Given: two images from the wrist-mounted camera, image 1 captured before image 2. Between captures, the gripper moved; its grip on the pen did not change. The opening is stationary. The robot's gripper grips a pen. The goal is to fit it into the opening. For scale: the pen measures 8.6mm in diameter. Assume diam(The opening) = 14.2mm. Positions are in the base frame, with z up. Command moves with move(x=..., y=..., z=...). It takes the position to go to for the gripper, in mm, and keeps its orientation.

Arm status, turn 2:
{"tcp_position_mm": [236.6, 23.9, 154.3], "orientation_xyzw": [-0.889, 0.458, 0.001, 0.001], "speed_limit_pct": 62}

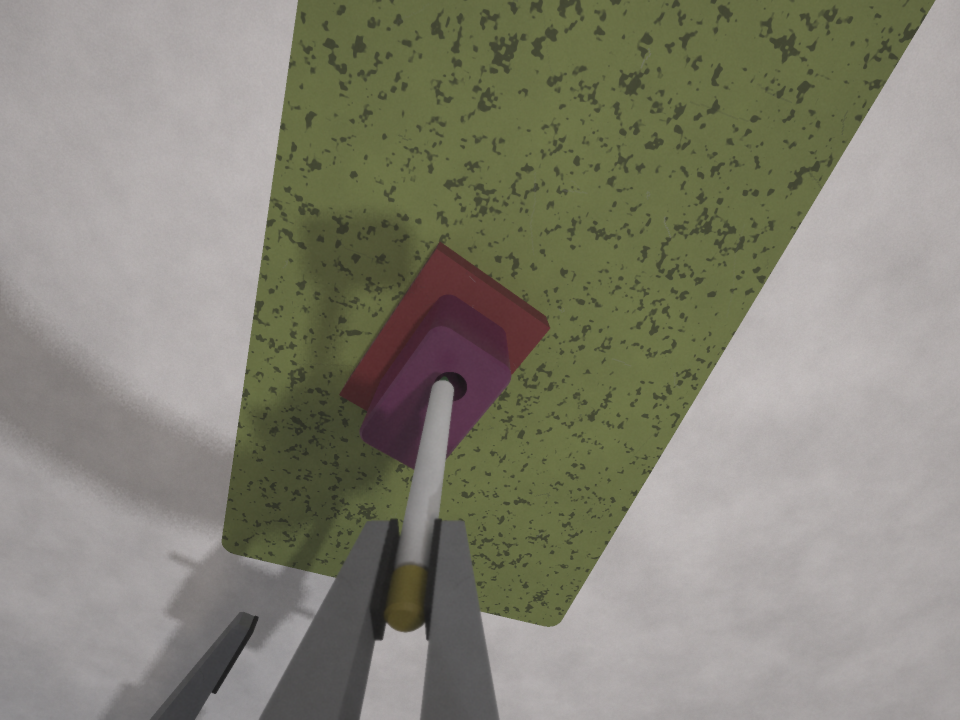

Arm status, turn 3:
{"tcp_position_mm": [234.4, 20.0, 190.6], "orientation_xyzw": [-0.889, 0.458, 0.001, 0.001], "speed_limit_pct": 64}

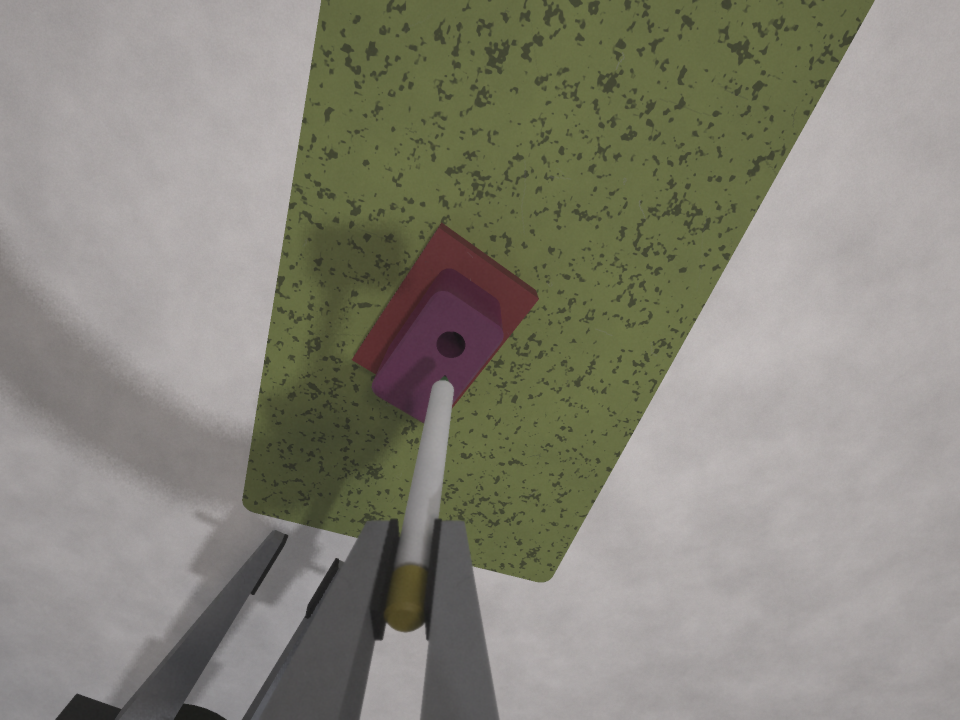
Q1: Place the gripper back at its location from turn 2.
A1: move(x=236.6, y=23.9, z=154.3)

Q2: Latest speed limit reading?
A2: 64%
